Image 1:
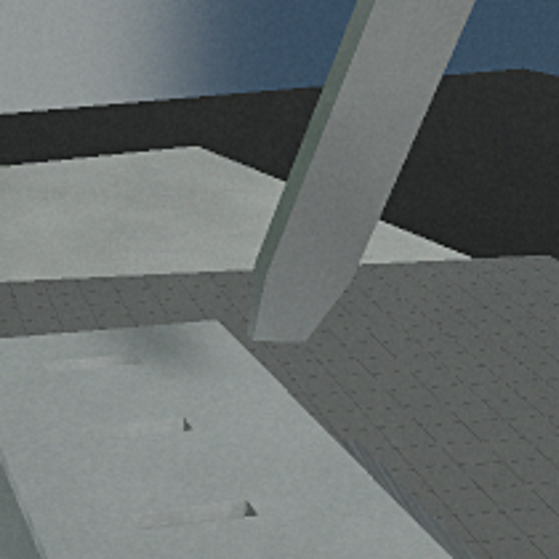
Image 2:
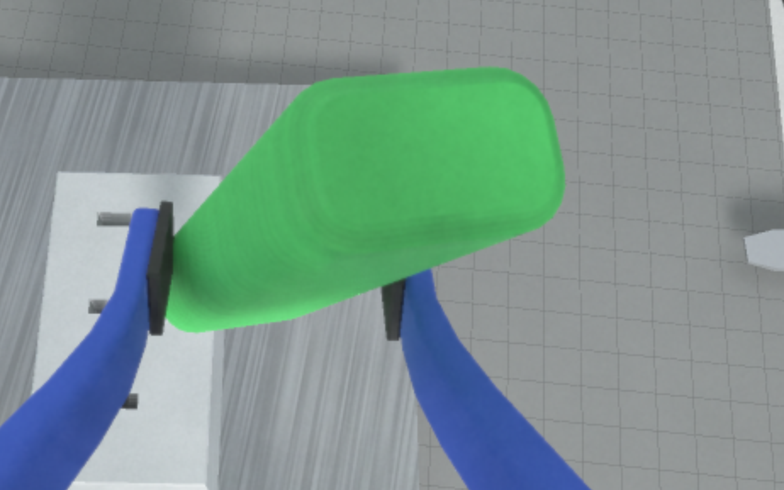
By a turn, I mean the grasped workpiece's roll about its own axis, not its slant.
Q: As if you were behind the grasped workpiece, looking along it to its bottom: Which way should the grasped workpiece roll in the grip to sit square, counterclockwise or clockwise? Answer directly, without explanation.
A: clockwise

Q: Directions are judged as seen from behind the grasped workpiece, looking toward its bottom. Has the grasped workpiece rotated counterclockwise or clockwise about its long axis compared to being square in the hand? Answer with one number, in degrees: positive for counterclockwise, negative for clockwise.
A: +11
